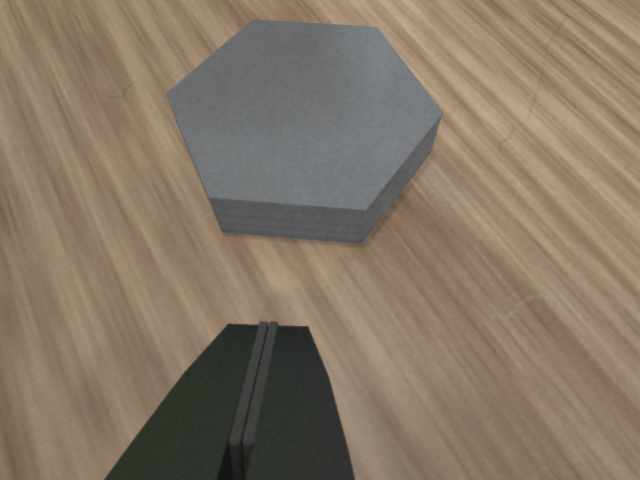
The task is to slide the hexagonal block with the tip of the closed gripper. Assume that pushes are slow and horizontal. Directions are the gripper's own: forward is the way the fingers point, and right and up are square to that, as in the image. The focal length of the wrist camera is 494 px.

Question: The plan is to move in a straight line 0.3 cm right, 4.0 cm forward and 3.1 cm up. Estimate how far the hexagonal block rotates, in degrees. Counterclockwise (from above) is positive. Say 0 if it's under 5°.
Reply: 0
